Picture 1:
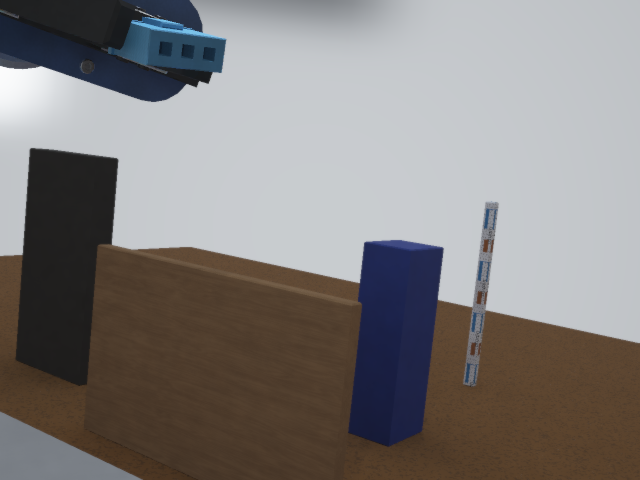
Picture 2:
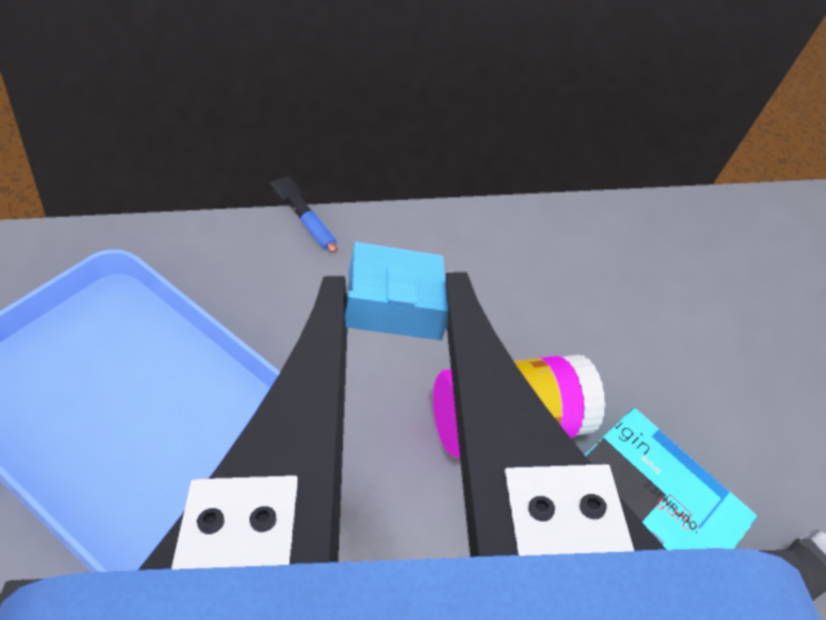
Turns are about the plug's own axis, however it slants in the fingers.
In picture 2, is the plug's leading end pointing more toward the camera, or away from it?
Away

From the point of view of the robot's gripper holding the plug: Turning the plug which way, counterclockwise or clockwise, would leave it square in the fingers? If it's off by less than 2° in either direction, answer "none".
Counterclockwise

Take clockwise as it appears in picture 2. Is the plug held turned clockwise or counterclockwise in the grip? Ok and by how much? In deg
Clockwise, 13°

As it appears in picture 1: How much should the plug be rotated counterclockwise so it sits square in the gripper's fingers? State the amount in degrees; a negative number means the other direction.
-13

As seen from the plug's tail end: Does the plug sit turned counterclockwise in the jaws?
No
